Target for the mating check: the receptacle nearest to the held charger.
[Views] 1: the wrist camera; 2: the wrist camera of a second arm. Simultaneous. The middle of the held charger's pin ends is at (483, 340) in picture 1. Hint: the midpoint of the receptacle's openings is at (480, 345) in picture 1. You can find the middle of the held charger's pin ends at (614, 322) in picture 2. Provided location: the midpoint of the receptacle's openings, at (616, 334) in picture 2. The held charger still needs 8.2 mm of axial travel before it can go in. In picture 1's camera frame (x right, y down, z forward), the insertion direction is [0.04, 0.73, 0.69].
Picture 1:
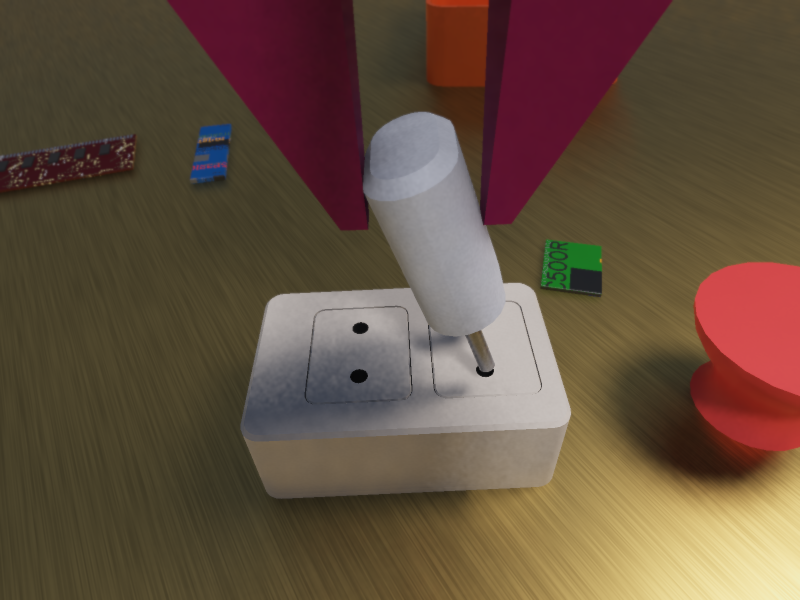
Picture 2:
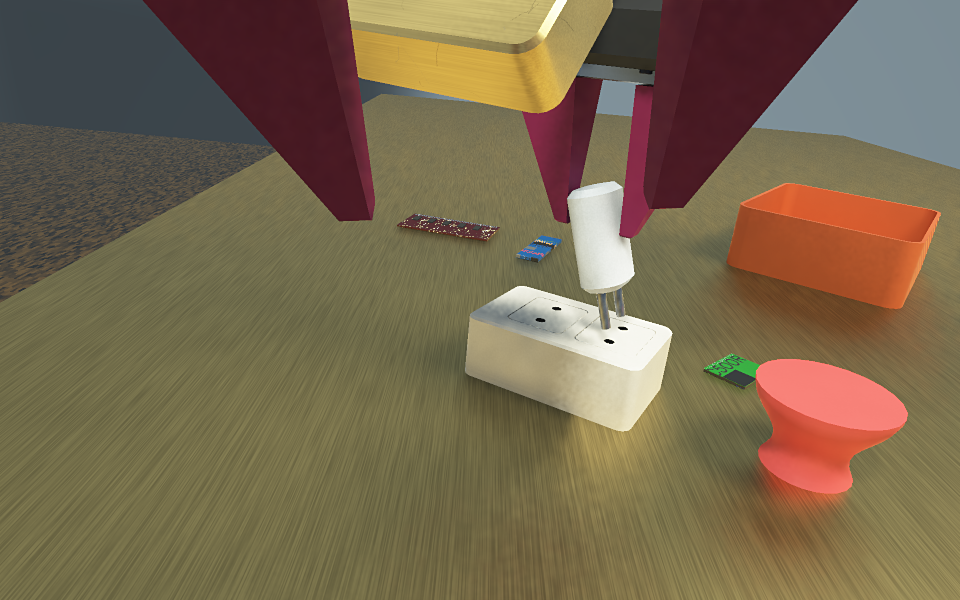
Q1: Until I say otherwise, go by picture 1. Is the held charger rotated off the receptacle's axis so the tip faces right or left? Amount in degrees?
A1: right, 18°

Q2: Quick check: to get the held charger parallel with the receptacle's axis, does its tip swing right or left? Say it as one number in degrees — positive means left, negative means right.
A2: 18

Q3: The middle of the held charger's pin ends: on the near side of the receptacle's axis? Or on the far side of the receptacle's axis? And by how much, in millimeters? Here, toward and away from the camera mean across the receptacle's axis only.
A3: near side, 5 mm

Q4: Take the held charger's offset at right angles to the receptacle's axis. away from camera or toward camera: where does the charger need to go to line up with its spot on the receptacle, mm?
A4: away from camera, 5 mm

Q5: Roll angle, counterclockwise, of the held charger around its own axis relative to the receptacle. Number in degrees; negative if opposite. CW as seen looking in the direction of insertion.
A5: -1

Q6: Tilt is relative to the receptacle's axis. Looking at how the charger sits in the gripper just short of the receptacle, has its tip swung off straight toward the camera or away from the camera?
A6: Its tip has swung 4° away from the camera.
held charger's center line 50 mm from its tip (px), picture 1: (425, 198)
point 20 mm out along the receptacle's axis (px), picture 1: (484, 296)
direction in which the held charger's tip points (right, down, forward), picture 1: [0.35, 0.68, 0.65]
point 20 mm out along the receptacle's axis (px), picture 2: (623, 296)
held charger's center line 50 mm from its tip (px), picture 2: (598, 217)
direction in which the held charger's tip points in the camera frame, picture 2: [0.18, 0.96, 0.21]
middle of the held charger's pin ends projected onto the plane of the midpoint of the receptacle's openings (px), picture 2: (611, 338)
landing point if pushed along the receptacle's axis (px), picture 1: (481, 359)
